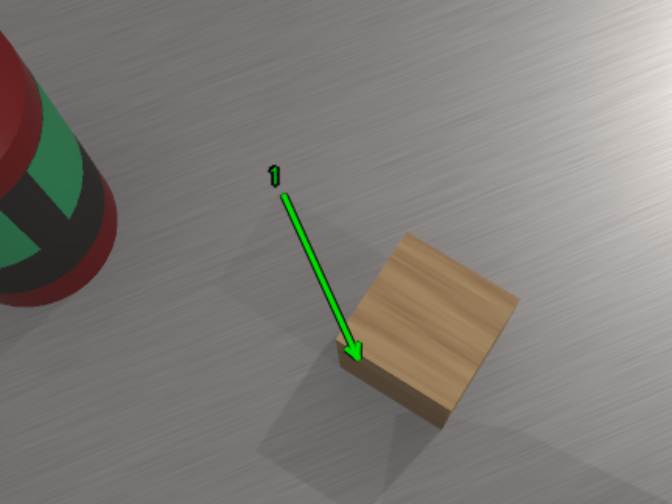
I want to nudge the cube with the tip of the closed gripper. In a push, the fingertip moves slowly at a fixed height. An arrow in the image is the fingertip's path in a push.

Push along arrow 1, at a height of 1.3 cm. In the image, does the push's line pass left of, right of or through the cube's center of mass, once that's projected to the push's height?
Left of it

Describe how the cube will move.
It slides, and turns counterclockwise by about 30° (seen from above).
